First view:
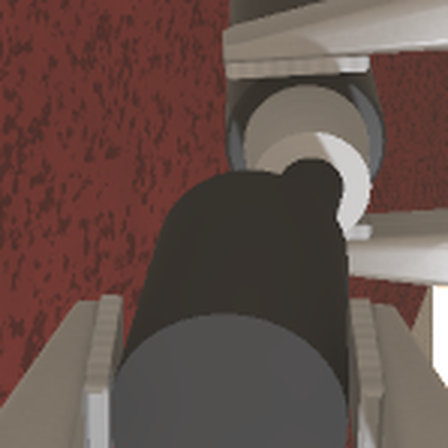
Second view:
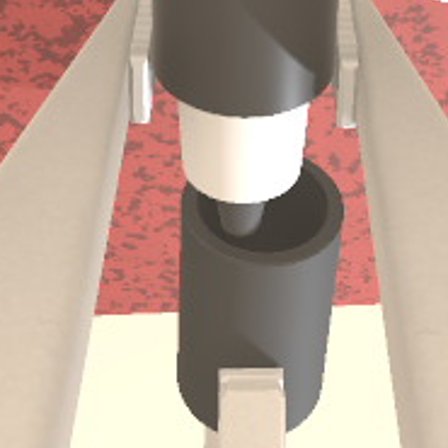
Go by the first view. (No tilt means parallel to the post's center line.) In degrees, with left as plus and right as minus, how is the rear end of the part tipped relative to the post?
+4°
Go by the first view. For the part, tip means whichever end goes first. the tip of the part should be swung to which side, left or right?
left
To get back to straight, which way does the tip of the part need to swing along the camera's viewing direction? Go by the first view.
Toward the camera
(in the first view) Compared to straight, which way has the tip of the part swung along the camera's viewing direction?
Away from the camera
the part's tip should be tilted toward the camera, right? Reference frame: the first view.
yes
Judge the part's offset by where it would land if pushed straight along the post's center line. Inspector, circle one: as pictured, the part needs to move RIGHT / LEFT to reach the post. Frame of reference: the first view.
Right
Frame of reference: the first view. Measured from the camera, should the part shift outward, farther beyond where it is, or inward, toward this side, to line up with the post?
Inward
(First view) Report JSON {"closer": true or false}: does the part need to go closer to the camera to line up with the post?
{"closer": true}
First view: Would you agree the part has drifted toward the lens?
No
